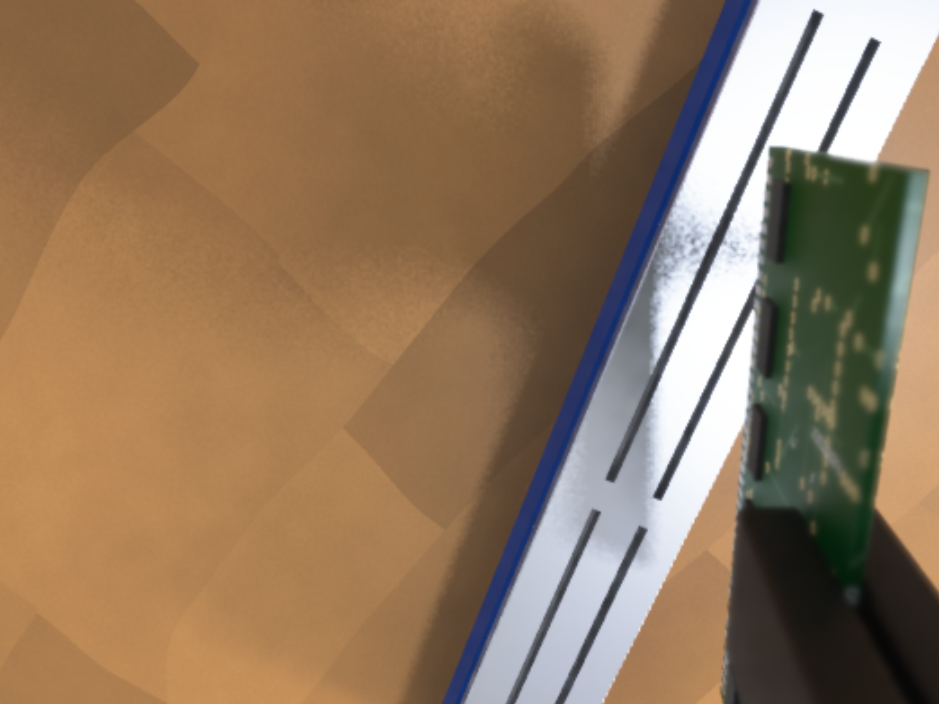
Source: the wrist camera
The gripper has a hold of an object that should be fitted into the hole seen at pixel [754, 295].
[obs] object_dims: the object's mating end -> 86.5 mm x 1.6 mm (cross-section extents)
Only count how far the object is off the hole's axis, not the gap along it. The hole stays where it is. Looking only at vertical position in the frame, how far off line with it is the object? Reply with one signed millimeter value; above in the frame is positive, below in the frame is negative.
-17.1 mm
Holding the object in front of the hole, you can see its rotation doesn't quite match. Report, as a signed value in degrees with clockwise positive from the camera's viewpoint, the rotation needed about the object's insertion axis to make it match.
+22 degrees
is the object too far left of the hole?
yes
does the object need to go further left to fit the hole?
no
